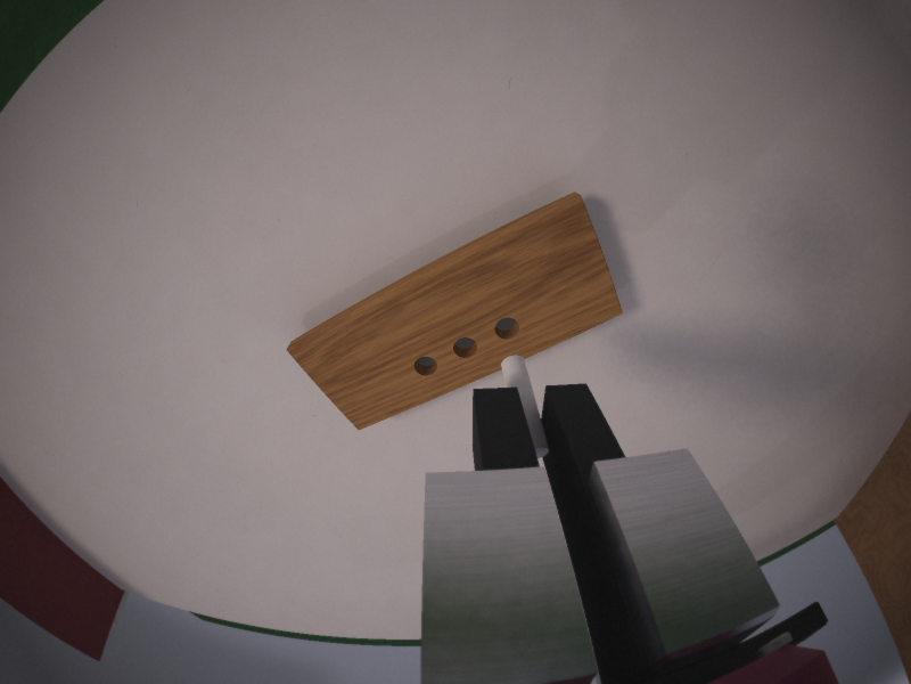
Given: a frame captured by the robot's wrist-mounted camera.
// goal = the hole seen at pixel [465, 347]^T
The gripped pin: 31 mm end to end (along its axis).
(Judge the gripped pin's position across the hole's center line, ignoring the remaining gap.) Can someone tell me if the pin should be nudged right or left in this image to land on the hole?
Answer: It should be nudged left.
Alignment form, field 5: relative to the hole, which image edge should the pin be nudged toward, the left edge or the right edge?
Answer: Left edge
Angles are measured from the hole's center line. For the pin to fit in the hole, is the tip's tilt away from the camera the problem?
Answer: No
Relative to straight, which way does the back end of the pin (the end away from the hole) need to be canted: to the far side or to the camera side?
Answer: Camera side
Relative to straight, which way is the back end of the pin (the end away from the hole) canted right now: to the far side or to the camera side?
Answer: Far side
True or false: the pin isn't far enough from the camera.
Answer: True
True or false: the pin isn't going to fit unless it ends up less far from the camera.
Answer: False
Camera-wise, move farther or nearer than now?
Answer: Farther
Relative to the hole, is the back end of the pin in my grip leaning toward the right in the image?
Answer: Yes
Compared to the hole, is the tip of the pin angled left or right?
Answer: Left.
